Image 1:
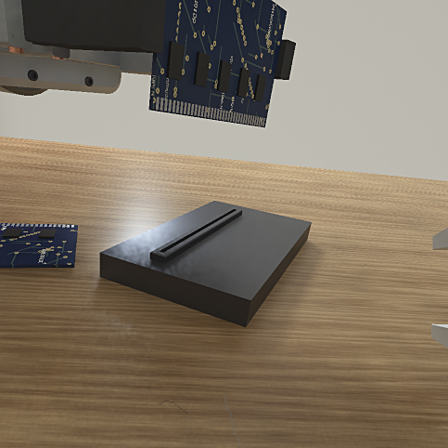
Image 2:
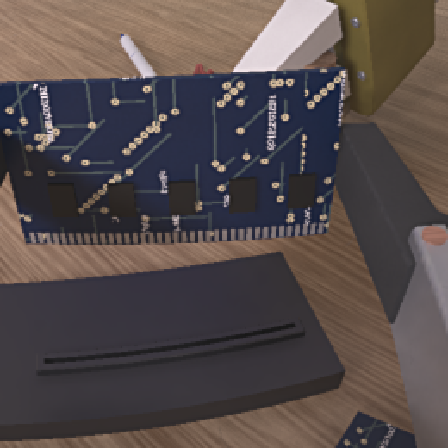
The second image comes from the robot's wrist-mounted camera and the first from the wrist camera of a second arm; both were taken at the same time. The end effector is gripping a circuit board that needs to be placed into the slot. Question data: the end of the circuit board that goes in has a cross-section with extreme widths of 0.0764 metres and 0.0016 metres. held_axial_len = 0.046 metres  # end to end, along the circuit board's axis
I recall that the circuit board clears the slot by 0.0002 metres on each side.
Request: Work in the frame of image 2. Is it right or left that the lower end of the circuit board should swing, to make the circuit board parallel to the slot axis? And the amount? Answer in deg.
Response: left, 3.2 degrees
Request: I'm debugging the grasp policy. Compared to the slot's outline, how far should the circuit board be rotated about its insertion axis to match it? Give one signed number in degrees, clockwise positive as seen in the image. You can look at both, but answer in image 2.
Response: -11.8°
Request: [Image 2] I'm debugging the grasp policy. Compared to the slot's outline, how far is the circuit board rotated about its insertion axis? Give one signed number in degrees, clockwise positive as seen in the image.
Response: 11.8°
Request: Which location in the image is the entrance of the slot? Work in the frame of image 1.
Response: [205, 226]
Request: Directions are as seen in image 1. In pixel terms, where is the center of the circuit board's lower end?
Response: [218, 120]
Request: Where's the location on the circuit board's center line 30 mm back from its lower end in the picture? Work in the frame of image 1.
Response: [231, 30]
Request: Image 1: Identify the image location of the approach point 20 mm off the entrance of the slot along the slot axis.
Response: [211, 180]
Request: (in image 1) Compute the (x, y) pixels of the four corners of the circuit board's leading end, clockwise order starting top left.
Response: [152, 110], [156, 111], [263, 127], [260, 127]
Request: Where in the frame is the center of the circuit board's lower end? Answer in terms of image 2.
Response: [175, 241]
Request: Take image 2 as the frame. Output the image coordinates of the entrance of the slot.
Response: [173, 347]
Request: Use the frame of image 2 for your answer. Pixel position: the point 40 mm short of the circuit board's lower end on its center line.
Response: [166, 101]
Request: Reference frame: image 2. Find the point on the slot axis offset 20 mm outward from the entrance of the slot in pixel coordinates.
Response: [174, 303]
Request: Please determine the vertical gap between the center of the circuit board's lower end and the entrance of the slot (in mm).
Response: 43.4 mm
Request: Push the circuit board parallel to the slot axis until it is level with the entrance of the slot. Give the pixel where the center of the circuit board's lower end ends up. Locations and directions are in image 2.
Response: [174, 347]
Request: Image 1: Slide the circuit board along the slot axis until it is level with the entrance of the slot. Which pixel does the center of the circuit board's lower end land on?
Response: [205, 226]
